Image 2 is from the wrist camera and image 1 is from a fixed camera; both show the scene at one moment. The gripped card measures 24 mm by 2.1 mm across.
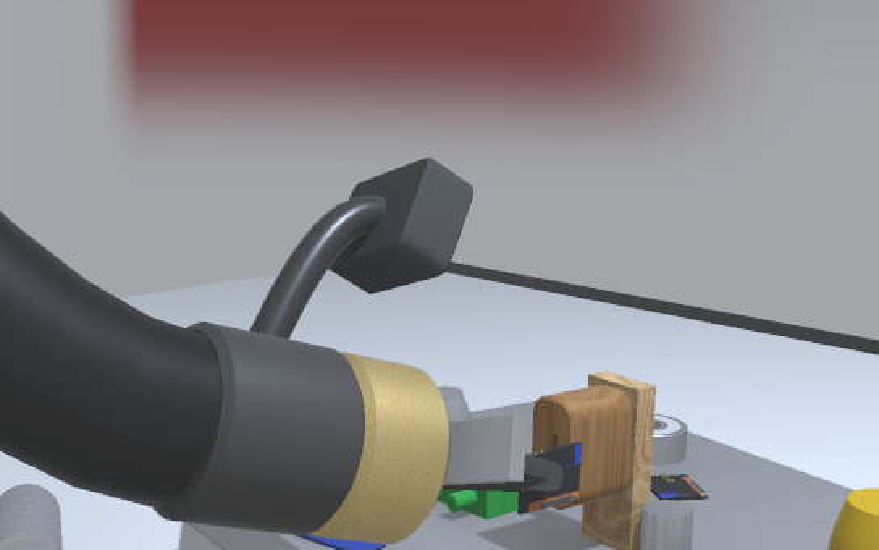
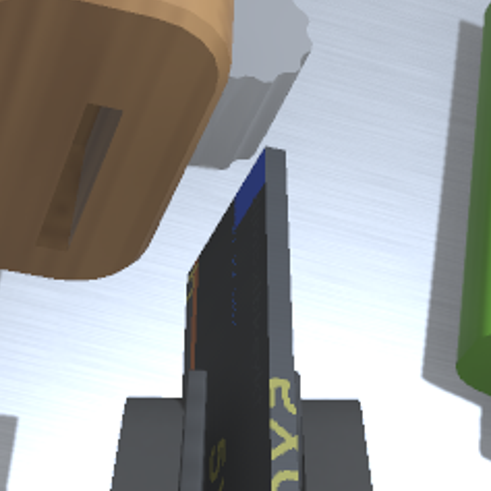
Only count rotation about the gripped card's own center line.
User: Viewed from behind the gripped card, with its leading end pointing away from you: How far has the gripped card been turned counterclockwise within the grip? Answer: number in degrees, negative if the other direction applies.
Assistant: -19
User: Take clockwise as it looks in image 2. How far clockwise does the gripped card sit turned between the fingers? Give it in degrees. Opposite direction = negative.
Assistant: +19
